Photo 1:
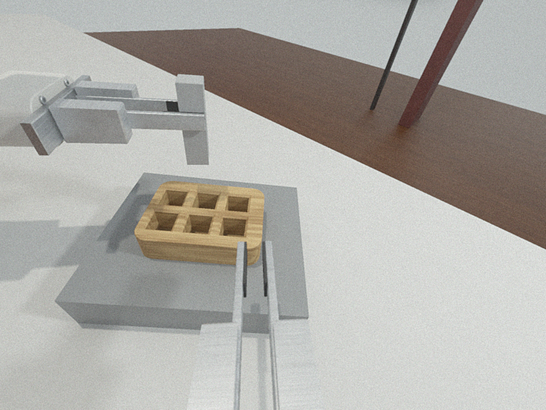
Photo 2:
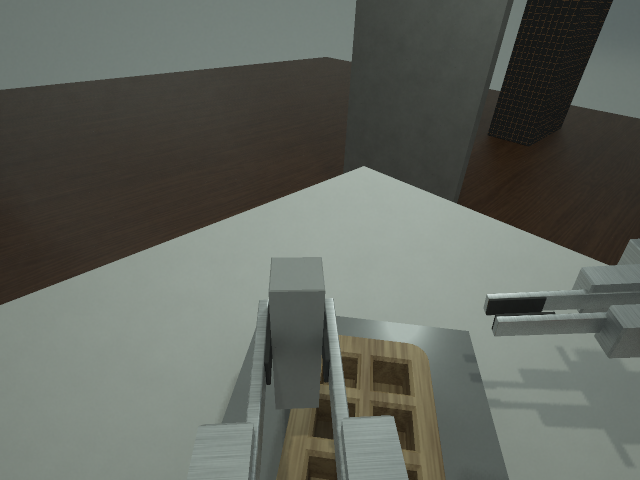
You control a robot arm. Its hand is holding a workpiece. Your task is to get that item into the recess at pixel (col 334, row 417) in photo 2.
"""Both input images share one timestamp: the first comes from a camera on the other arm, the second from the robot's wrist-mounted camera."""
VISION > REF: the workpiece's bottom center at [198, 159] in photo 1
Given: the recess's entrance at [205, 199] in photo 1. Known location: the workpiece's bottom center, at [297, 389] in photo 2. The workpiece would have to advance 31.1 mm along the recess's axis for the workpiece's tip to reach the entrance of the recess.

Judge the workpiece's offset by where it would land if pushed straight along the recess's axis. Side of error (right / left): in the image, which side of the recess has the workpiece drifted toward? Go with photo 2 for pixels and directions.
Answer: Left

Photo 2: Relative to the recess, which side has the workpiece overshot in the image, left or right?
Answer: Left

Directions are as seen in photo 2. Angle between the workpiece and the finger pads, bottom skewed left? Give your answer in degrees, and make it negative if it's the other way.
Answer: 0

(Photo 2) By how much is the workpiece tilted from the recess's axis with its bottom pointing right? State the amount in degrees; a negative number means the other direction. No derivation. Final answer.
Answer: 0

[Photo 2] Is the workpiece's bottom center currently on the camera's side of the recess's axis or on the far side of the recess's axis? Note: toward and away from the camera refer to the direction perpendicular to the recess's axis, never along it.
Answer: Camera's side

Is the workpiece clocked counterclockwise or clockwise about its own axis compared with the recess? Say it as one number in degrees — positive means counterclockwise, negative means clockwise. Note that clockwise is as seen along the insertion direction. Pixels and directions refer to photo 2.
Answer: 11
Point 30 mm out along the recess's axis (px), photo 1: [203, 173]
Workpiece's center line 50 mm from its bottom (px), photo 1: [192, 102]
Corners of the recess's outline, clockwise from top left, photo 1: [197, 191], [218, 193], [214, 207], [191, 205]
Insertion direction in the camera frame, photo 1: [-0.11, 0.73, 0.68]
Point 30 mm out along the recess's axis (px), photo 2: [338, 381]
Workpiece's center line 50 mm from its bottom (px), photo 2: [296, 308]
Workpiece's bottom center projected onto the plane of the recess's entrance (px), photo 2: [297, 427]
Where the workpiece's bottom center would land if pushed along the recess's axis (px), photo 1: [201, 186]
